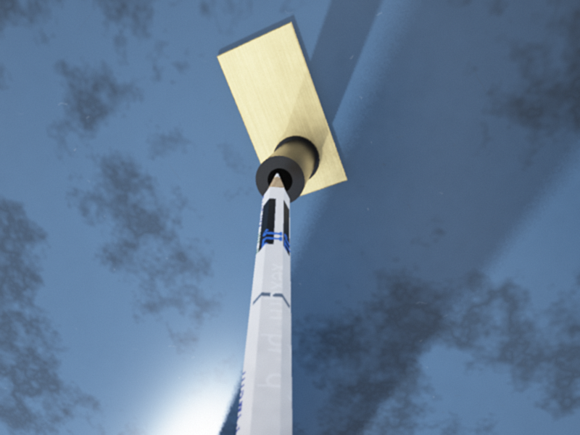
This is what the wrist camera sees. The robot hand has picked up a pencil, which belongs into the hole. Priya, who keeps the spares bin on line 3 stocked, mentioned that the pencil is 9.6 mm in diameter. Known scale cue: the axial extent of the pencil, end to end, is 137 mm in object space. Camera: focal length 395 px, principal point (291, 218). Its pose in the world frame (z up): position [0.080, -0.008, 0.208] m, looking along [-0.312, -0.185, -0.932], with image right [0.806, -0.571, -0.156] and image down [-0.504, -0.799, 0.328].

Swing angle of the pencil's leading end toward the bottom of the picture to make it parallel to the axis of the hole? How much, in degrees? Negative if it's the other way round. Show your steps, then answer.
Leading end at (277, 174)
50 mm back along its center line: (273, 247)
If it were straight, that would be at (243, 214)
The difference has a component of 33.1 px toward the bottom of the picture
At about 3.27 px/mm, that's 33.1 / 3.27 = 10.1 mm
Its rear end leans asin(10.1 / 50) = 12° that way, so its leading end points toward the top of the picture
Final answer: +12

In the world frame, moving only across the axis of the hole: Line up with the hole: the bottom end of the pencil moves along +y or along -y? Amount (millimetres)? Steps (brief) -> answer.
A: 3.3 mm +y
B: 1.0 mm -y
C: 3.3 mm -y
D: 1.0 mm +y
Move right ≈ -0.3 mm, along [0.82, -0.58, 0.00]
Move toward the bottom of the picture ≈ 4.2 mm, along [-0.58, -0.82, 0.00]
y: -0.3 × -0.58 + 4.2 × -0.82 = -3.3 mm
Final answer: C

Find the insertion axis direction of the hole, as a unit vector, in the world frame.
[0.00, 0.00, -1.00]

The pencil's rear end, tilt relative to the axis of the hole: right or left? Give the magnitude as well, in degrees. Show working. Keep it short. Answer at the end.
Leading end at (277, 174)
50 mm back along its center line: (273, 247)
If it were straight, that would be at (243, 214)
The difference has a component of 27.9 px right
At about 3.42 px/mm, that's 27.9 / 3.42 = 8.2 mm
Its rear end leans asin(8.2 / 50) = 9° that way, so its leading end points left
Final answer: Right, 9°

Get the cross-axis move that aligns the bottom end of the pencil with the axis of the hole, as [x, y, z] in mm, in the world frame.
[-2.7, -3.3, 0.0]

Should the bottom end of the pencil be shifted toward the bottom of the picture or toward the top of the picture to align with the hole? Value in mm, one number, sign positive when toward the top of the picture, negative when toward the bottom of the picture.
-4.2

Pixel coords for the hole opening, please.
(279, 180)

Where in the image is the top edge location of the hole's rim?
(279, 168)

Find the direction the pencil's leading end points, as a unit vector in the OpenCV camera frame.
[-0.01, -0.52, 0.86]

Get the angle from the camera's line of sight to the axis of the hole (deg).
18°

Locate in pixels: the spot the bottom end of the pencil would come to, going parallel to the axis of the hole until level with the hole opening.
(280, 170)
